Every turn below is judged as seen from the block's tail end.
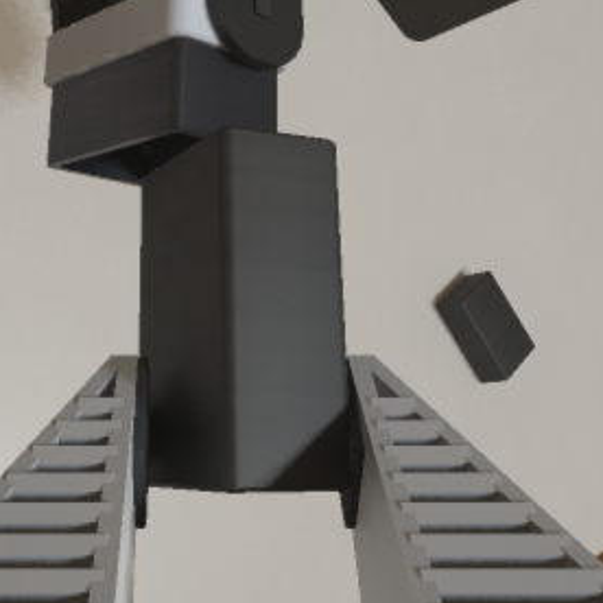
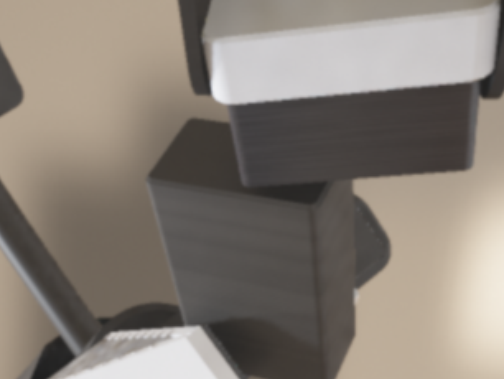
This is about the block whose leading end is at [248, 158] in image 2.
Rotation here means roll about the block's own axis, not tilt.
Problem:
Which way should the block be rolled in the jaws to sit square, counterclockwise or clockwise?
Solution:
counterclockwise
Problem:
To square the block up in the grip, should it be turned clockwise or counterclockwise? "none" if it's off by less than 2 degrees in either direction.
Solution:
counterclockwise
